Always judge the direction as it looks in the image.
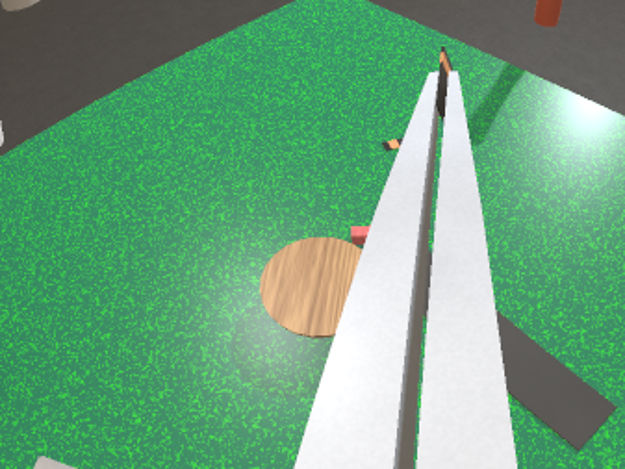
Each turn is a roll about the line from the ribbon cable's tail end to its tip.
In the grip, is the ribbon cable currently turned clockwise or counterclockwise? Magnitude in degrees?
18° counterclockwise
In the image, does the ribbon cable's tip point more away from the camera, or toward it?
Away
